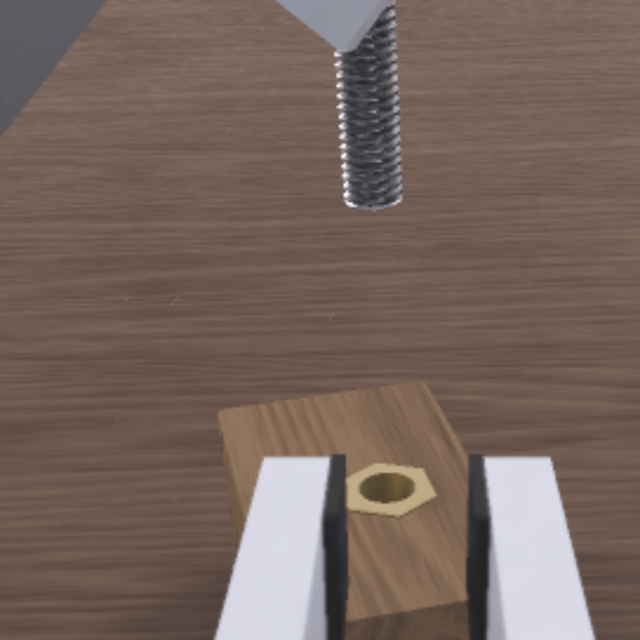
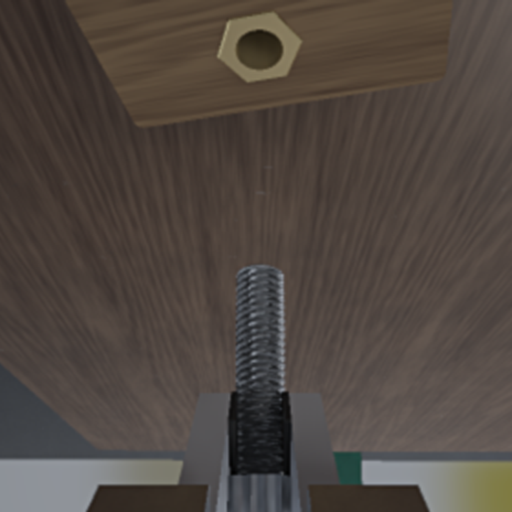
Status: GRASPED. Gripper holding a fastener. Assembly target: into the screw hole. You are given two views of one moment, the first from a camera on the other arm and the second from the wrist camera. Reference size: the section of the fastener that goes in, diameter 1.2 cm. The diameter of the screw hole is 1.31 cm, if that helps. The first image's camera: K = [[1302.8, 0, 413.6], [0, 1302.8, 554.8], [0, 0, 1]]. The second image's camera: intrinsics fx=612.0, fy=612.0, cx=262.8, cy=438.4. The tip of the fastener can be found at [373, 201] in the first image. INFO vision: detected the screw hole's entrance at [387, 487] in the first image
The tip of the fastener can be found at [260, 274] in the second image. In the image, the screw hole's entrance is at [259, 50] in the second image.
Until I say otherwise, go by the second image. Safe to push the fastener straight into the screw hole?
Yes. It's lined up and straight, so guide it straight in.
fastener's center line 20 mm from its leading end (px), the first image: [368, 99]
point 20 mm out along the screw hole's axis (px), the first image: [383, 410]
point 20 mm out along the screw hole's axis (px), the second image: [259, 113]
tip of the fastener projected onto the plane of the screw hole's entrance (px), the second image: [260, 50]
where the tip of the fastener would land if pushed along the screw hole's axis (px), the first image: [387, 486]
